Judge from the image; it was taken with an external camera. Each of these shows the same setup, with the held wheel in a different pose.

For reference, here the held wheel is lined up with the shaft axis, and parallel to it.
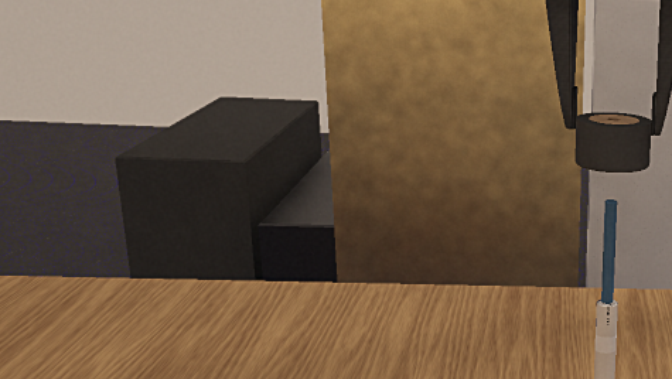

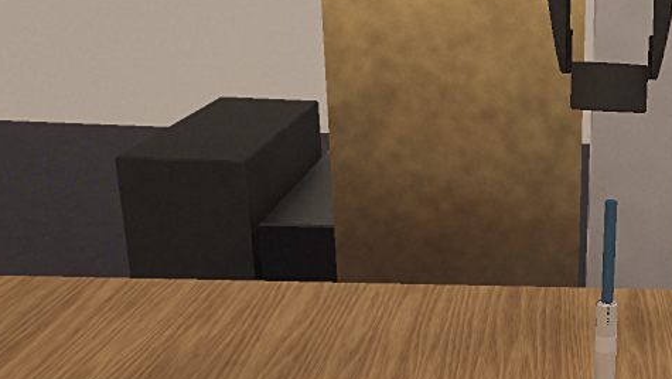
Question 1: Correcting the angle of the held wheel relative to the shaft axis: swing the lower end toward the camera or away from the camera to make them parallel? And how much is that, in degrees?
away, 9°
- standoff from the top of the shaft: 44.6 mm
